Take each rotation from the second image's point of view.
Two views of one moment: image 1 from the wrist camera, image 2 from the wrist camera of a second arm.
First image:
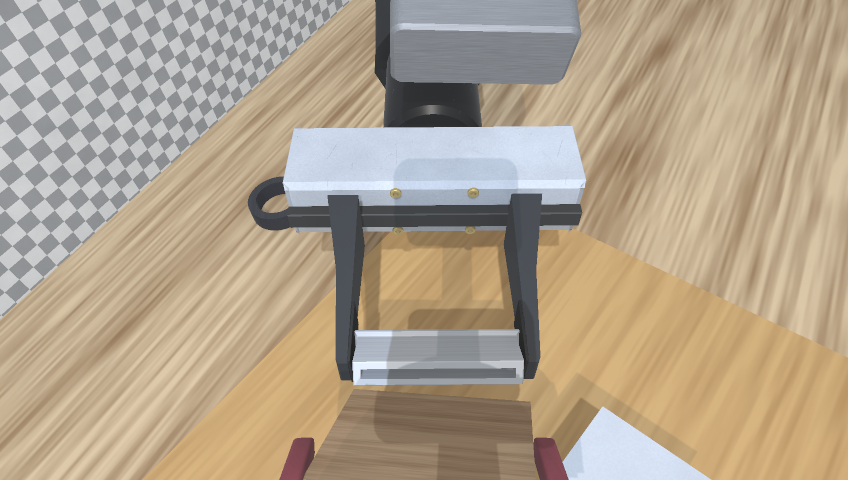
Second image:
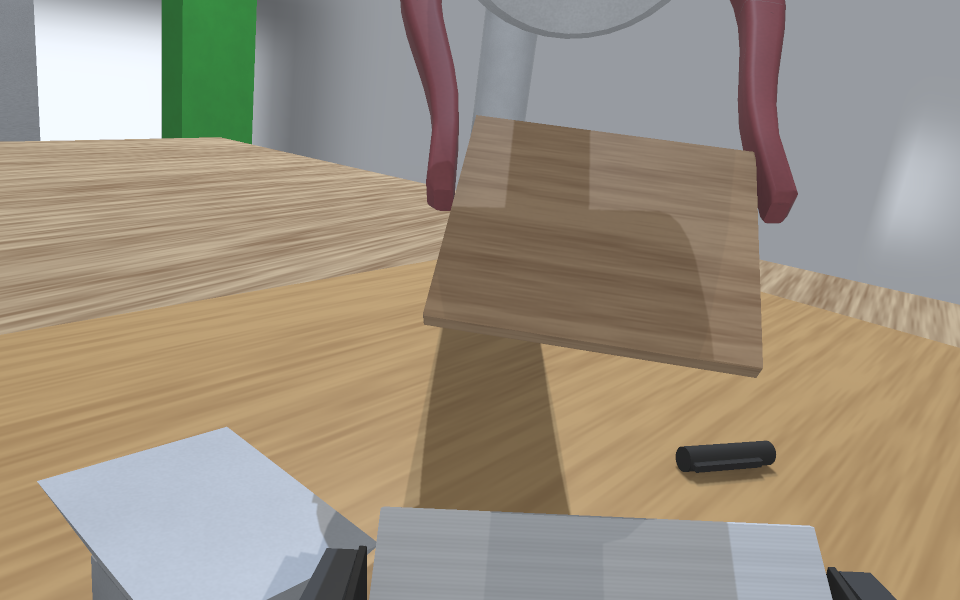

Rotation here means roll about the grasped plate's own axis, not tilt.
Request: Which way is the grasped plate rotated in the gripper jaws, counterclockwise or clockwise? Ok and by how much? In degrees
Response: 0°
